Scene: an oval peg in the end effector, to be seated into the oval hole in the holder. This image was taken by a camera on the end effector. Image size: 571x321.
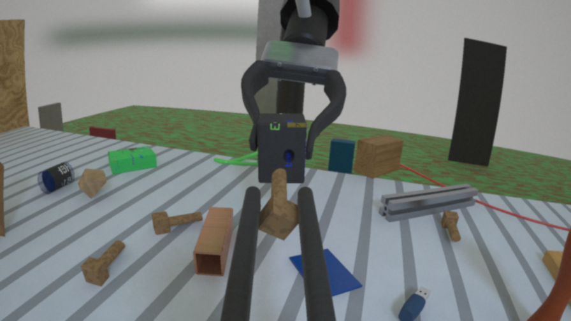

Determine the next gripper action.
Swing the oval peg's rear end 7° closer to the camera, pivoting on its tip. Turn it 31° counterclockwise, as seen from its rear end. Shift the oval peg 6.7 mm right and 11.7 mm farther from the camera. Then push it straight in.

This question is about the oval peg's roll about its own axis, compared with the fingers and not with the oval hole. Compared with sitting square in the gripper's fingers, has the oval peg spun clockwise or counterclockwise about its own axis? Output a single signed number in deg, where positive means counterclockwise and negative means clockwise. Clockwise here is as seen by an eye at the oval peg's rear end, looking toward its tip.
-31

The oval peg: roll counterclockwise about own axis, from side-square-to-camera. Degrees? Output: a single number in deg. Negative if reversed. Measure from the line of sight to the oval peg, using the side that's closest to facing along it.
-31

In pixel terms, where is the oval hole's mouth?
[288, 156]

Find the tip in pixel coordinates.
[278, 175]

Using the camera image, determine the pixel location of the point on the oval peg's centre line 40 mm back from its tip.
[278, 222]

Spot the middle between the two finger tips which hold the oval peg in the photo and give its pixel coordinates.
[279, 199]

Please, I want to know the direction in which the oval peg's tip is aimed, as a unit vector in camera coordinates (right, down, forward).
[-0.02, -0.50, 0.87]

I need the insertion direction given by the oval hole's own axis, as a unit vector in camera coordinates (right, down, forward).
[-0.01, -0.38, 0.92]

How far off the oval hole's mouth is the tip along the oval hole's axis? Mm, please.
57.3 mm

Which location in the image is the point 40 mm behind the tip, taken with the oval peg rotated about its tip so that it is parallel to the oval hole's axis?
[278, 213]

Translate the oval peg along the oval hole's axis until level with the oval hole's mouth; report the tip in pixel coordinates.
[279, 141]

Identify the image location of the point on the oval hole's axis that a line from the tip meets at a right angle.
[291, 193]
